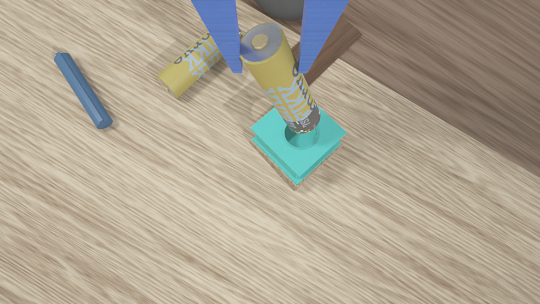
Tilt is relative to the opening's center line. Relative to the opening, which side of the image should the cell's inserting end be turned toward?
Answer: Left

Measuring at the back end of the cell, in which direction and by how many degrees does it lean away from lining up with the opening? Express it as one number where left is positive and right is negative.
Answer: +20°
